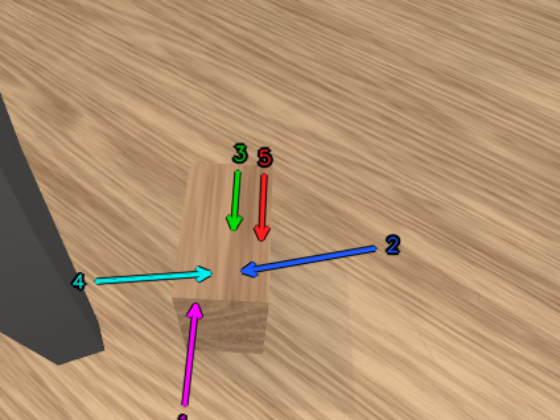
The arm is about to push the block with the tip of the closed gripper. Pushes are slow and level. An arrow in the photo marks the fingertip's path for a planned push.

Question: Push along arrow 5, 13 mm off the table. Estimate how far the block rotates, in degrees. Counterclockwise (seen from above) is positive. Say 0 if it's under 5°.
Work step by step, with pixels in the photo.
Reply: The push goes from [264, 175] to [261, 238].
In the photo, it goes mostly down.
The center of mass is at [227, 261]. Projected to the push's height, it's at [228, 275].
The push's line passes right of the center of mass.
Pushing down, right of the center of mass, turns it clockwise.
Answer: -10
